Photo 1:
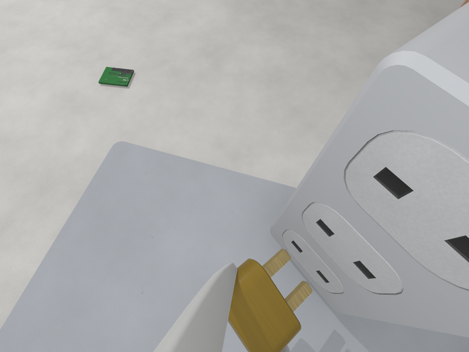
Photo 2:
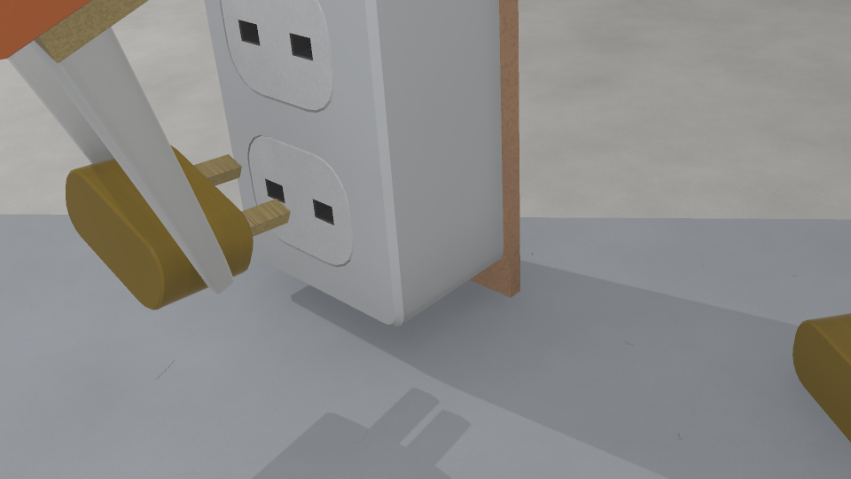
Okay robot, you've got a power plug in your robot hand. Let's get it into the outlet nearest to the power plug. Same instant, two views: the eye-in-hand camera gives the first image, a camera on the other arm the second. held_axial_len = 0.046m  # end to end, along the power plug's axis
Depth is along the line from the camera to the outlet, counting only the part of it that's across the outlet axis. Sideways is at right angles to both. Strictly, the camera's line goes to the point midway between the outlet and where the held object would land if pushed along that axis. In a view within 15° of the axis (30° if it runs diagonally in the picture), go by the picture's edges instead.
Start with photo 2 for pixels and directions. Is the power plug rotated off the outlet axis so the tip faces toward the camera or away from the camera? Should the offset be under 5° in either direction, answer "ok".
ok
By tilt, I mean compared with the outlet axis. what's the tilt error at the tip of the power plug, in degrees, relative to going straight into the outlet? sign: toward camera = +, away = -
-4°
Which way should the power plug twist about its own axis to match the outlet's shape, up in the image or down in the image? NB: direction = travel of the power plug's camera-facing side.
Up
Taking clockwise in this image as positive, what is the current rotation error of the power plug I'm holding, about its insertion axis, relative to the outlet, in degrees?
+20°
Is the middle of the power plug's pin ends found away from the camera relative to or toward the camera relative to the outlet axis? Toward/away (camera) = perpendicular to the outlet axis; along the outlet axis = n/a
Toward
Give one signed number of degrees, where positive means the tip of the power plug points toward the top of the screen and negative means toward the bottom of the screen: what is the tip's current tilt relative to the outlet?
-5
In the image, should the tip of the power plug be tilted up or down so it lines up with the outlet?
up
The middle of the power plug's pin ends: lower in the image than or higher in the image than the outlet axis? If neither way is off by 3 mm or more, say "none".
Higher
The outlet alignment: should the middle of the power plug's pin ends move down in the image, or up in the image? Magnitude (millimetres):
8.5 mm down
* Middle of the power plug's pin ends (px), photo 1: (297, 269)
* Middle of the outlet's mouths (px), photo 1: (309, 261)
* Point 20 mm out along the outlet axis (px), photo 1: (285, 283)
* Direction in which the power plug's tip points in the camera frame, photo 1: [0.77, -0.51, 0.38]
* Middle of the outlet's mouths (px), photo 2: (298, 201)
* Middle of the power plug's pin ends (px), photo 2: (259, 187)
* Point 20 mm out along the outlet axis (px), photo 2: (243, 228)
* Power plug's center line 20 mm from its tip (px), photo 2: (199, 208)
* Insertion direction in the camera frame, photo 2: [0.68, -0.41, 0.61]
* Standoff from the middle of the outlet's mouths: 11.3 mm
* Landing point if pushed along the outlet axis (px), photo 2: (290, 172)
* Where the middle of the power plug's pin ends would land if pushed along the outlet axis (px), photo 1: (311, 256)
